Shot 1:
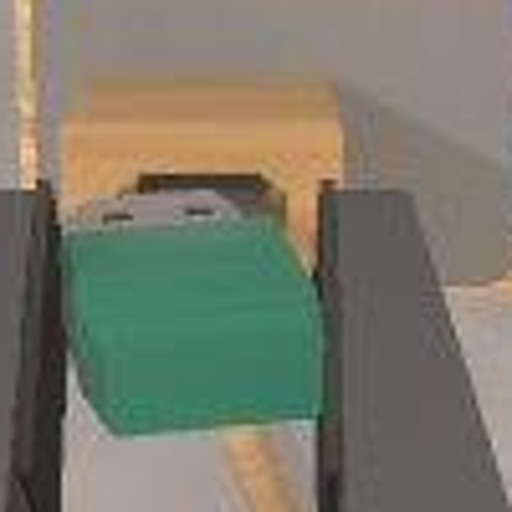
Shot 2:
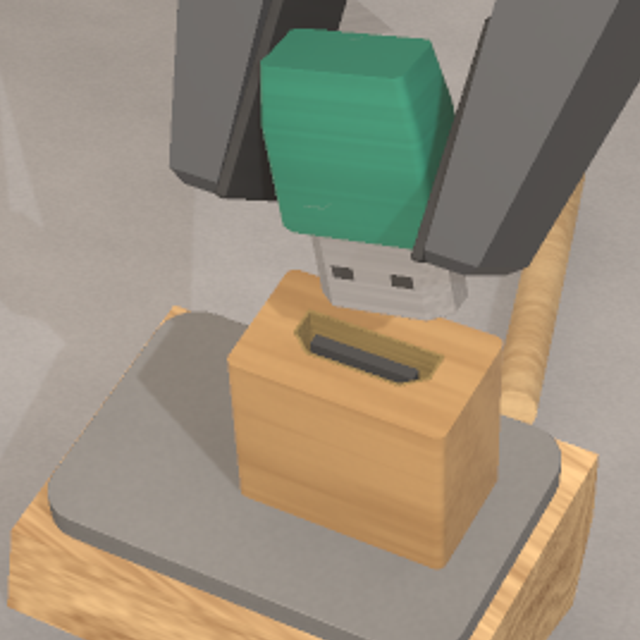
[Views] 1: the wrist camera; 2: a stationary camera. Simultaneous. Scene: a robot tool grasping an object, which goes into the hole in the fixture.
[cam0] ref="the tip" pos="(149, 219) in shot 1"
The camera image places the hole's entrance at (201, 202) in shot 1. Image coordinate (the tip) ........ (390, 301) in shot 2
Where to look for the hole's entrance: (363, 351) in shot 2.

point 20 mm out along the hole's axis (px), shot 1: (192, 274)
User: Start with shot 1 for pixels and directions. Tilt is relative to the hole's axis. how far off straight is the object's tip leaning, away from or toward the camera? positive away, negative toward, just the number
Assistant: -6°
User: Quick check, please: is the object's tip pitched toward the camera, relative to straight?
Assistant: Yes
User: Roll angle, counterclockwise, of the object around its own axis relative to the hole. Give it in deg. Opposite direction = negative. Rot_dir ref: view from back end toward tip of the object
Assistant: 0
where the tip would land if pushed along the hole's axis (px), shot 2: (391, 372)
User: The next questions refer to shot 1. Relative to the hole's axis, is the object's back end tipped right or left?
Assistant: right
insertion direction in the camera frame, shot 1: [0.00, -0.35, 0.94]
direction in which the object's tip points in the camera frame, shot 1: [-0.22, -0.47, 0.86]
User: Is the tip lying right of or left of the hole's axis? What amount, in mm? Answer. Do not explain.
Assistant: left, 3.9 mm
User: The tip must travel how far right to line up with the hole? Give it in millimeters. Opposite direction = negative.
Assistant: 3.9
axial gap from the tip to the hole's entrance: 10.2 mm
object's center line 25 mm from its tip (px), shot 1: (211, 373)
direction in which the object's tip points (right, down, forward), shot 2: [0.25, 0.75, 0.62]
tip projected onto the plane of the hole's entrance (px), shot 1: (156, 186)
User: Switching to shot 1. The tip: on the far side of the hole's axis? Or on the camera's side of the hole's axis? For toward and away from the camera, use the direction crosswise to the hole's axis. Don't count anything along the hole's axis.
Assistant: camera's side
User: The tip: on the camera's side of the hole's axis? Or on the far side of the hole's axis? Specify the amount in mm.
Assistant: camera's side, 0.7 mm
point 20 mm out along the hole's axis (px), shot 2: (359, 205)
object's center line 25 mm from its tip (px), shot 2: (347, 67)
